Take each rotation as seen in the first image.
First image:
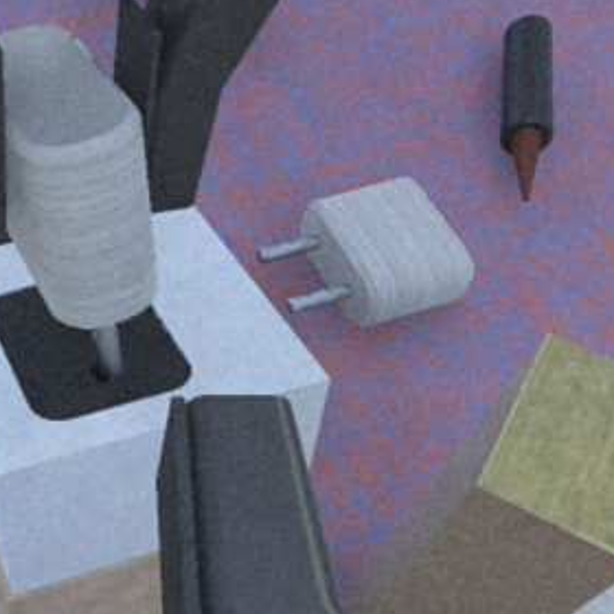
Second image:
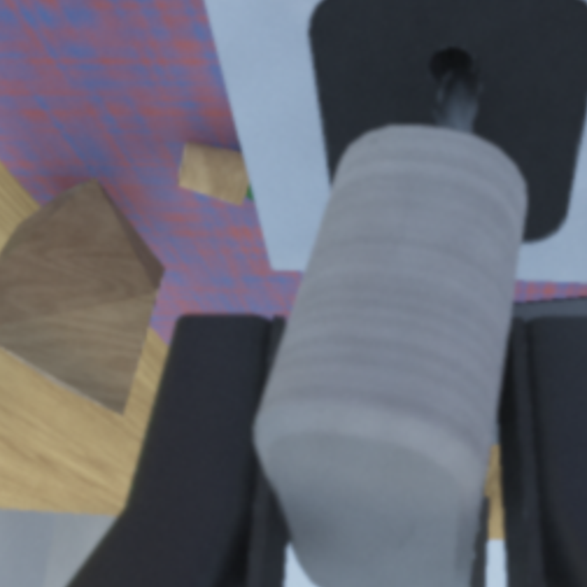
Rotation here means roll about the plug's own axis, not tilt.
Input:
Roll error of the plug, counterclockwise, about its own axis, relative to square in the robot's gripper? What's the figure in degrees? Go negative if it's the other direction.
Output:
2

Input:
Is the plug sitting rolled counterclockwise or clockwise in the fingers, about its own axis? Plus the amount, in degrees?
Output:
Counterclockwise, 2 degrees
